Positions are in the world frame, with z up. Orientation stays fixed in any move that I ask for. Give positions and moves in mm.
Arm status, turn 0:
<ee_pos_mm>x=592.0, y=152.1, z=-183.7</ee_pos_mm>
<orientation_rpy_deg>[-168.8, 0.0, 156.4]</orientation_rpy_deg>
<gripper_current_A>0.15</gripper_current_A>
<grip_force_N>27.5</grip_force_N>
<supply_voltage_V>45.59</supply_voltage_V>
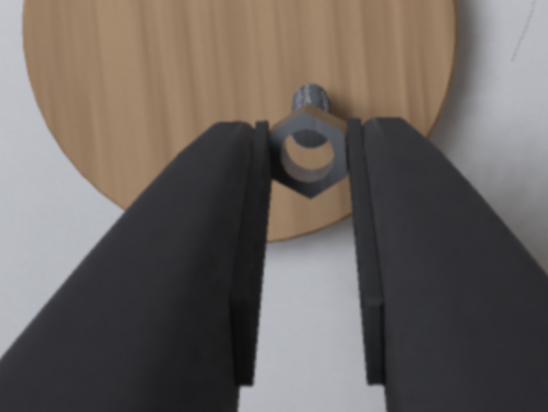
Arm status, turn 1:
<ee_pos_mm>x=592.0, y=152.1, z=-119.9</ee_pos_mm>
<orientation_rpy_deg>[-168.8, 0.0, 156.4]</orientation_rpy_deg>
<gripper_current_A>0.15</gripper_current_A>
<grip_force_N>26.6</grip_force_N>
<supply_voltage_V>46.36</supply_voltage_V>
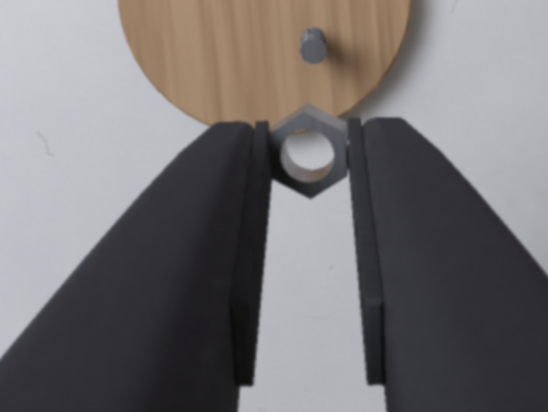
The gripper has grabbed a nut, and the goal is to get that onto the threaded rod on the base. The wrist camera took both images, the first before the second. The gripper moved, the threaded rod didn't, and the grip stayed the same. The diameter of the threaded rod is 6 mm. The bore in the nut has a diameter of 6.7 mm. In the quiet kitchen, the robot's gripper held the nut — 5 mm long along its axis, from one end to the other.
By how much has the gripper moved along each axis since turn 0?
x=0.0, y=0.0, z=63.8

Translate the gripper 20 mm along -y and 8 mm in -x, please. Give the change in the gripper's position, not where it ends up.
x=-8.0, y=-20.0, z=0.0
